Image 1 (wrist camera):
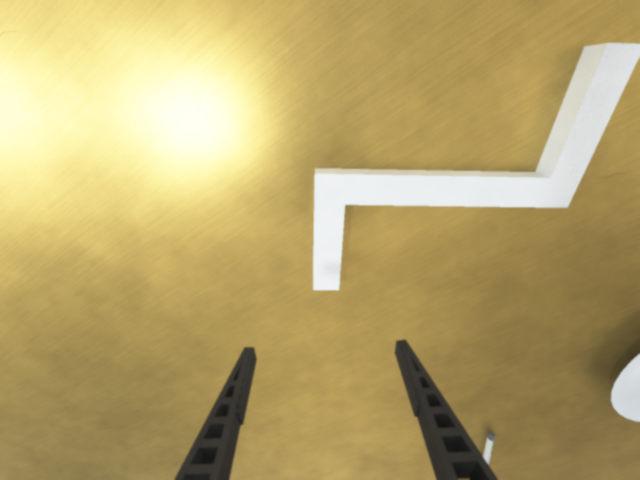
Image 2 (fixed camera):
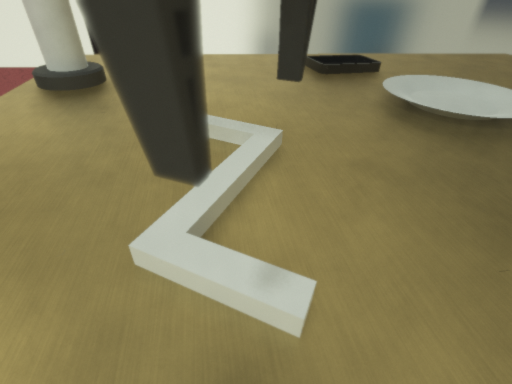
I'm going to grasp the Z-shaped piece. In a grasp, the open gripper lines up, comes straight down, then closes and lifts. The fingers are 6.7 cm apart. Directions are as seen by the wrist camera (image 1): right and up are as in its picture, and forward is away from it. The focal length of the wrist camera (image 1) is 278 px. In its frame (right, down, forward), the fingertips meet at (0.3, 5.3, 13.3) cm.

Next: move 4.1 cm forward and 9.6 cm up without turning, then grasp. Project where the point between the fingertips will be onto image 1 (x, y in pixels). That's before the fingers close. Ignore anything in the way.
(324, 171)

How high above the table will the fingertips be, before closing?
1.0 cm

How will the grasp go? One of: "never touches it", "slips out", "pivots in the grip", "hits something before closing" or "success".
hits something before closing

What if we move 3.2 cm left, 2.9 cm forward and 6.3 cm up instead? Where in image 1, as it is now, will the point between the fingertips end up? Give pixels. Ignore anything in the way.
(270, 221)

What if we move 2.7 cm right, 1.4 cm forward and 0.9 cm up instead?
(375, 322)
